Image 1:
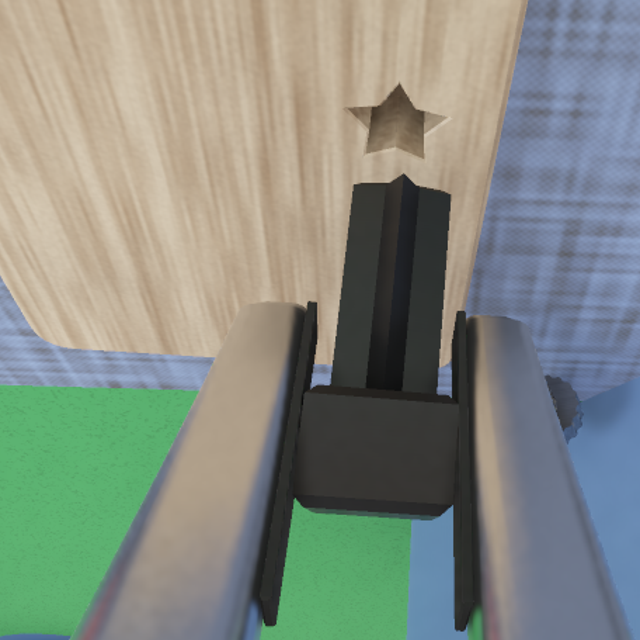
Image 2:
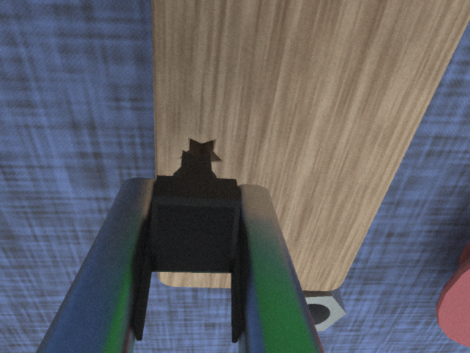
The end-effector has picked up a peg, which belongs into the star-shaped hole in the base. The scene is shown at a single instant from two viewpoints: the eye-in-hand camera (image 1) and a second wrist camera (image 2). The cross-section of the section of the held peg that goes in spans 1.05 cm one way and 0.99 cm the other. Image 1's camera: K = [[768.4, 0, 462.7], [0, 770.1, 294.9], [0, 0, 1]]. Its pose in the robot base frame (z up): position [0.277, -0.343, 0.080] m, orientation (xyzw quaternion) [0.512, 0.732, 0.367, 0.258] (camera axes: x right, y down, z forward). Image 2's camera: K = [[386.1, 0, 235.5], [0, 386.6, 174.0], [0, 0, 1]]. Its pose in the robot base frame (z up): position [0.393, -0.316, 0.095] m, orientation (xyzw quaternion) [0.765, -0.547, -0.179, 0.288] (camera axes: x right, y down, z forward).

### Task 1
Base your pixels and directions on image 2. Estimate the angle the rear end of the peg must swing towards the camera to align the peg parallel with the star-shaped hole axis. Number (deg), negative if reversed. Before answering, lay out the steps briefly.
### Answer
If it were straight, the peg would be seen about 39° from end-on
It's seen about 20° from end-on
Its rear end leans 39 - 20 = 19° towards the camera, so its tip points away from the camera
=> -19
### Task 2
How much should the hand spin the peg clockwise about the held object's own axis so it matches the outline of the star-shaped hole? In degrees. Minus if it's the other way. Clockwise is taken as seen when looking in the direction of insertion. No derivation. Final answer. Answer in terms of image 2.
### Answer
0
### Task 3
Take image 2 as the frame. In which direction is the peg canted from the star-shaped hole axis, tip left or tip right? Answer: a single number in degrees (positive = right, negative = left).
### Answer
-1
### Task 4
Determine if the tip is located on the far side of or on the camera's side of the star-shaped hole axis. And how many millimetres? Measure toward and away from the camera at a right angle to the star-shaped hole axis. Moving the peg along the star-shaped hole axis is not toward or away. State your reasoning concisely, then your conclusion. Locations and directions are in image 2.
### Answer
Image 2: tip at (195, 167), star-shaped hole at (200, 154)
Image 1: tip at (402, 192), star-shaped hole at (396, 127)
Let g be the gap along the axis, d the offset away from image 2's camera, and s the offset to the right in image 2
s ≈ -1.1 mm
In image 2 it looks 3.3 mm out along the axis: 0.6 g + 0.8 d + 0.01 s = 3.3
In image 1 it looks 6.8 mm out along the axis: 0.66 g - 0.75 d + 0.01 s = 6.8
Solving: g = 8.1 mm, d = -1.9 mm
=> 1.9 mm to the camera's side
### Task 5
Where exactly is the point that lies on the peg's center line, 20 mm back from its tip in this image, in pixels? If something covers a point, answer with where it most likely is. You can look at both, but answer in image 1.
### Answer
(385, 372)
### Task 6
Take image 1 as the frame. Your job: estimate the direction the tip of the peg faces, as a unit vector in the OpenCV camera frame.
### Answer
[0.06, -0.95, 0.32]
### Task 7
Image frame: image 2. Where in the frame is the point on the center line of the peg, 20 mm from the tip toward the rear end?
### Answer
(195, 203)
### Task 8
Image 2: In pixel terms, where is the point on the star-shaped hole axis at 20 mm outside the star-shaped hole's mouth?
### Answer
(198, 207)
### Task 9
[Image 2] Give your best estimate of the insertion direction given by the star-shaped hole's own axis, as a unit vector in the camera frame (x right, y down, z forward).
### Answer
[-0.04, -0.64, 0.77]
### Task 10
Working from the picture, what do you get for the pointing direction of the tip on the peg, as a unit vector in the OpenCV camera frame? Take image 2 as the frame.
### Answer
[-0.10, -0.36, 0.93]
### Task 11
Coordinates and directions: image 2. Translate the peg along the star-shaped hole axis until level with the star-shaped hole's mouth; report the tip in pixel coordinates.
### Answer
(196, 147)
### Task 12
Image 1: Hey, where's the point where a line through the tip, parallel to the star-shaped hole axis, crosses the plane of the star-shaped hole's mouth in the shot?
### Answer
(406, 140)
